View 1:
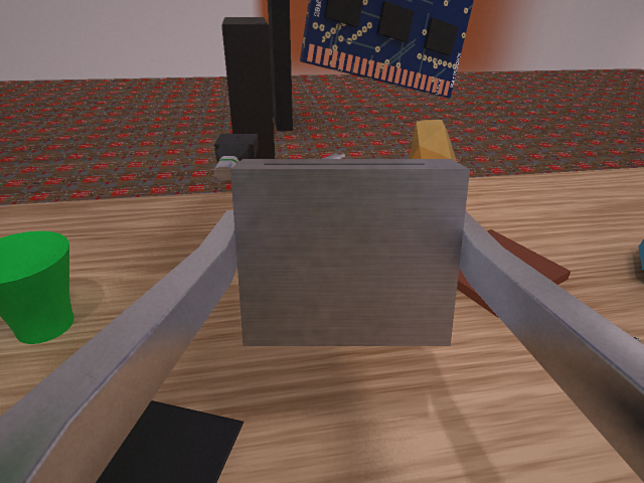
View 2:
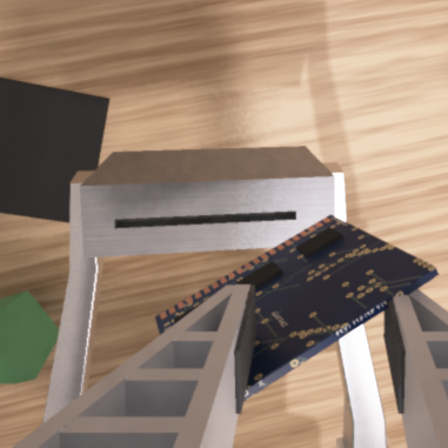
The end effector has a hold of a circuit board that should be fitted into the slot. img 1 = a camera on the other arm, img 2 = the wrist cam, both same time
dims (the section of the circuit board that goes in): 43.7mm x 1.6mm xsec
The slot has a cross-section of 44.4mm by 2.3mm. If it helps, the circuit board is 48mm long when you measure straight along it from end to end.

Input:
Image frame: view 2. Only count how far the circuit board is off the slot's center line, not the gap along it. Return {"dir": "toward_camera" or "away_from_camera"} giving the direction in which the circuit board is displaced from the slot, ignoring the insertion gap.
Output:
{"dir": "away_from_camera"}
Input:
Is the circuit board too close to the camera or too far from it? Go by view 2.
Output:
Too far
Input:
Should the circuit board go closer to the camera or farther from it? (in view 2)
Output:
Closer
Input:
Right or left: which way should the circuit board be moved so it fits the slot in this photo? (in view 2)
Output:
left
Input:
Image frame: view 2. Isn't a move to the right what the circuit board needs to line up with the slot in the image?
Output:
No
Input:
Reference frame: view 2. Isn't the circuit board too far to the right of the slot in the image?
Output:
Yes
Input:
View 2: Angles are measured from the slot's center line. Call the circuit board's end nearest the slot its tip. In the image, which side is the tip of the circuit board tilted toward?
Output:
Left
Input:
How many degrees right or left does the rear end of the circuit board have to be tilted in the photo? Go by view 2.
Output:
10° left.
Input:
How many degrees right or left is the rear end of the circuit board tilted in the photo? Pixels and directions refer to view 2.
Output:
10° right.
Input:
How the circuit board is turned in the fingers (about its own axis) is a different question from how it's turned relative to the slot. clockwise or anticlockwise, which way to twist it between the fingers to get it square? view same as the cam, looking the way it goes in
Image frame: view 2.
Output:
clockwise
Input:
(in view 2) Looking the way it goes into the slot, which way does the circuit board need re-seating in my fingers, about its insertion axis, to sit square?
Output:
Clockwise
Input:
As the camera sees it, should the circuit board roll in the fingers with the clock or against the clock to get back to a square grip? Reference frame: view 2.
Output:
with the clock
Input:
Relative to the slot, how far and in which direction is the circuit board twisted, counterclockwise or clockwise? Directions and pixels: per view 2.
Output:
It's twisted 25° counterclockwise.
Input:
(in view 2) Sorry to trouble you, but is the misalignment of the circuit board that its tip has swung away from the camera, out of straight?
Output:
Yes
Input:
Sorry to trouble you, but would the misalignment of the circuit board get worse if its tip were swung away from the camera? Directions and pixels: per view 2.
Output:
Yes
